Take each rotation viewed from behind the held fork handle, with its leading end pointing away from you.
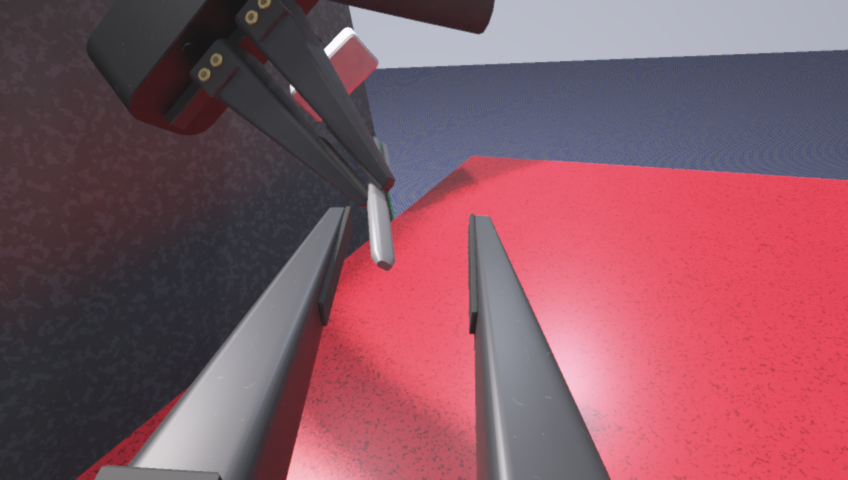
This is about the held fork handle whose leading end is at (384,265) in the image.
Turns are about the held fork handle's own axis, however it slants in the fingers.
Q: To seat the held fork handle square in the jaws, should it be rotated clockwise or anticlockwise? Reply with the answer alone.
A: Anticlockwise
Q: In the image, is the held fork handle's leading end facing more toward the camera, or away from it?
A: Toward
